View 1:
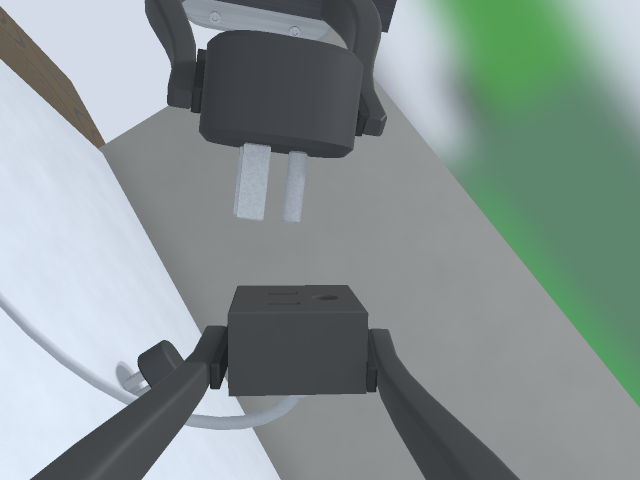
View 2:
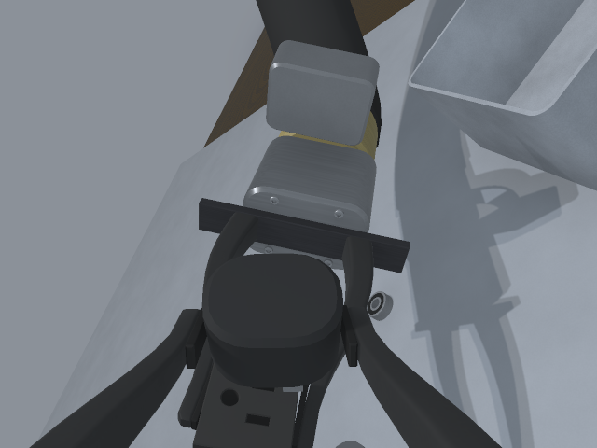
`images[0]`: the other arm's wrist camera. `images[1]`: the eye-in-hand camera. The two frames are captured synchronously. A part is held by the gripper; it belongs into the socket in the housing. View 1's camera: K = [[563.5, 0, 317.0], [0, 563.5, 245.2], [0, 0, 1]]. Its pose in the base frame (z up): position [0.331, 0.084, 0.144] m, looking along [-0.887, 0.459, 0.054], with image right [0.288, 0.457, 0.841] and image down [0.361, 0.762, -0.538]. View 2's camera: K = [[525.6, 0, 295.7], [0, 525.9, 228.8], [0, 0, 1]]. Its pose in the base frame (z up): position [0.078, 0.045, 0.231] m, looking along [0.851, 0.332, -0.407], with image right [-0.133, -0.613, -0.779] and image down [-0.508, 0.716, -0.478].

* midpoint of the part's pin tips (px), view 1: [267, 220]
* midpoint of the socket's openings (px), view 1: [301, 297]
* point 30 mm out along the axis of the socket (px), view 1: [302, 180]
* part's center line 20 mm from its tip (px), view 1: [276, 139]
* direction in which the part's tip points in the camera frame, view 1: [-0.12, 0.99, 0.09]
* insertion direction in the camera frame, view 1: [-0.01, 0.99, 0.11]
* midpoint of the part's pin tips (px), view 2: [276, 372]
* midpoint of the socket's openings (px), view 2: [246, 399]
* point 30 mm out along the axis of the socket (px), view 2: [251, 353]
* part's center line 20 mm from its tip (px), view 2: [275, 337]
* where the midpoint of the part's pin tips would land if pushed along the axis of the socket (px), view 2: [272, 401]
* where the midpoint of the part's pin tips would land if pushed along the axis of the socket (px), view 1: [267, 298]
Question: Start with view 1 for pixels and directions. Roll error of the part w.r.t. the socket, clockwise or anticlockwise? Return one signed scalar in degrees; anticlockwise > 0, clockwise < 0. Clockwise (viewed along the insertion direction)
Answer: +8
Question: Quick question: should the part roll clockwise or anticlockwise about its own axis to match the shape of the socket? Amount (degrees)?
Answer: 8 deg clockwise
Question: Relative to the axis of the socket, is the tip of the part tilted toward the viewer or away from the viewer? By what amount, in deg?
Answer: 1 deg toward
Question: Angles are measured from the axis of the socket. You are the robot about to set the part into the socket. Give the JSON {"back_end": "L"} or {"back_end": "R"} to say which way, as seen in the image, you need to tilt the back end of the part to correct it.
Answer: {"back_end": "L"}
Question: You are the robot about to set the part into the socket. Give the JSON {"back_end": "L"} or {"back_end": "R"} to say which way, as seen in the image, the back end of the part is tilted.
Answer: {"back_end": "R"}
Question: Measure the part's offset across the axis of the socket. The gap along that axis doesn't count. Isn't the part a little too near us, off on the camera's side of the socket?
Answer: Yes
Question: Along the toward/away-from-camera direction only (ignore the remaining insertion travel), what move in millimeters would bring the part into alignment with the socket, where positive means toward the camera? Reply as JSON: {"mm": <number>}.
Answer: {"mm": -1.2}
